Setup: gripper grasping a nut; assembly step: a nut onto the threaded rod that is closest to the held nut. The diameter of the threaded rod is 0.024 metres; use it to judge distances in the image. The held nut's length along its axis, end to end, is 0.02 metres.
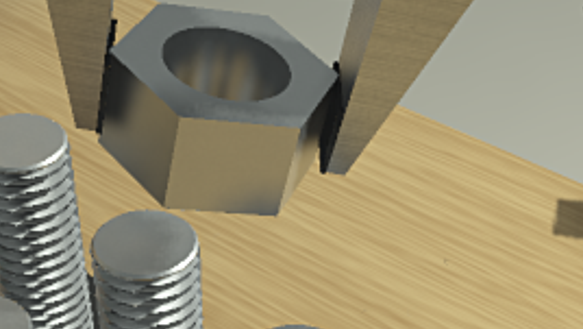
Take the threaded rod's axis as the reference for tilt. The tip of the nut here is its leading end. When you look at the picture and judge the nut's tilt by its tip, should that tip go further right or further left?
The tip should go further right.
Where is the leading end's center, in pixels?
(208, 152)
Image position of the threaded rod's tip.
(144, 241)
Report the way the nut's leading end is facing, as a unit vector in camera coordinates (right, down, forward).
[-0.21, 0.65, 0.73]
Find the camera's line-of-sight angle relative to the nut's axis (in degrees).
56°
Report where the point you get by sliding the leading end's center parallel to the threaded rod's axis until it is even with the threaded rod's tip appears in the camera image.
(211, 241)
